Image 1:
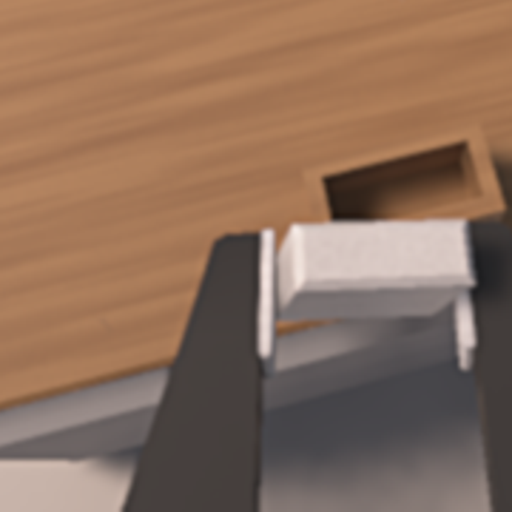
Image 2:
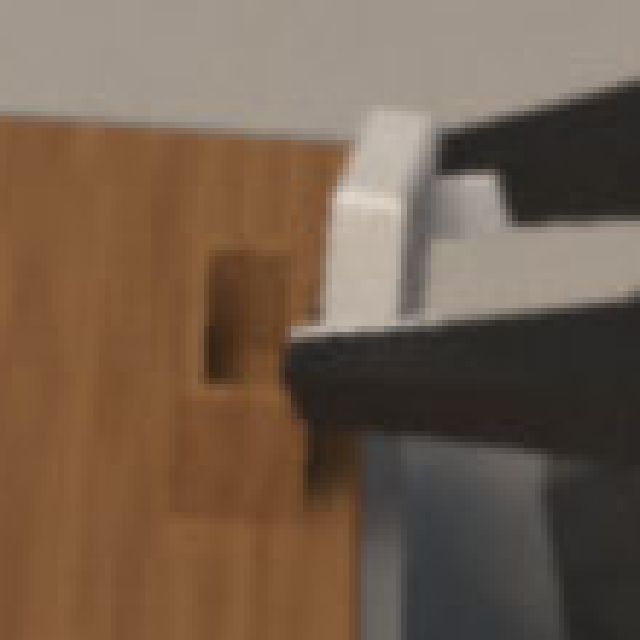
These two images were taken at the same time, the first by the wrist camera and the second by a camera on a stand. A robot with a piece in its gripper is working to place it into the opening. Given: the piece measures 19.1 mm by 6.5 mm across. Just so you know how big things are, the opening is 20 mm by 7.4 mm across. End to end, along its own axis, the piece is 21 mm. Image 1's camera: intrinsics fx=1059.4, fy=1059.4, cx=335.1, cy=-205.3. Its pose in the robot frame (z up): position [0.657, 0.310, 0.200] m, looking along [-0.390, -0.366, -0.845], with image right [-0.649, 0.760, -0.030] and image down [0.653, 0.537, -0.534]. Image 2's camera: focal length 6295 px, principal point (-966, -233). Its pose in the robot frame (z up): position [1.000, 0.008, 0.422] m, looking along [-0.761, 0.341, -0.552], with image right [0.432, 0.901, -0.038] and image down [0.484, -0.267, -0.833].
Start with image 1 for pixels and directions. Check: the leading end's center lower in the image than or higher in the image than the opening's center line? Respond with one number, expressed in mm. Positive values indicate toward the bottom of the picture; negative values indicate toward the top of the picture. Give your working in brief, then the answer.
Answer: Leading end at (351, 290), opening at (401, 186)
Gap along the axis ≈ 3.1 mm
Pushed straight in, it lands at (352, 293)
Its miss has a component of 107.2 px toward the bottom of the picture
Scale that way ≈ 8.39 px/mm
Offset = 107.2 / 8.39 = 12.8 mm
=> 12.8
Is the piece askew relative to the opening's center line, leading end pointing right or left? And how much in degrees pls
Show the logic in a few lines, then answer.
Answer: Leading end at (351, 290)
20 mm back along its center line: (382, 255)
If it were straight, that would be at (348, 263)
The difference has a component of 34.5 px right
At about 9.43 px/mm, that's 34.5 / 9.43 = 3.7 mm
Its back end leans asin(3.7 / 20) = 11° that way, so its leading end points left
=> left, 11°
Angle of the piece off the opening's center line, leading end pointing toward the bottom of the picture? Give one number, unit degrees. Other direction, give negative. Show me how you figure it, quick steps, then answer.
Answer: Leading end at (351, 290)
20 mm back along its center line: (382, 255)
If it were straight, that would be at (348, 263)
The difference has a component of 8.7 px toward the top of the picture
At about 10.18 px/mm, that's 8.7 / 10.18 = 0.9 mm
Its back end leans asin(0.9 / 20) = 3° that way, so its leading end points toward the bottom of the picture
=> 3
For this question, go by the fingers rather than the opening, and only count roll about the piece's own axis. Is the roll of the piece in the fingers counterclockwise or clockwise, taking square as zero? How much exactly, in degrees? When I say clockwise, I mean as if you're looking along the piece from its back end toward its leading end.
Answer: counterclockwise, 1°
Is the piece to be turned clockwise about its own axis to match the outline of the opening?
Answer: no
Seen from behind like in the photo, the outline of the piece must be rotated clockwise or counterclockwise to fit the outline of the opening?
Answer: counterclockwise
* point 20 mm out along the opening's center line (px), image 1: (405, 147)
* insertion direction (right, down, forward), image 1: [0.03, 0.53, 0.84]
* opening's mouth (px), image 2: (246, 318)
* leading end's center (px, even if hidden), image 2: (368, 365)
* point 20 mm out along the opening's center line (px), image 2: (261, 144)
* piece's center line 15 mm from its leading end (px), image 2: (382, 217)
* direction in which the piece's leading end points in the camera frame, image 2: [0.00, 0.92, 0.39]
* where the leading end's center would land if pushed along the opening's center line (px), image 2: (366, 392)
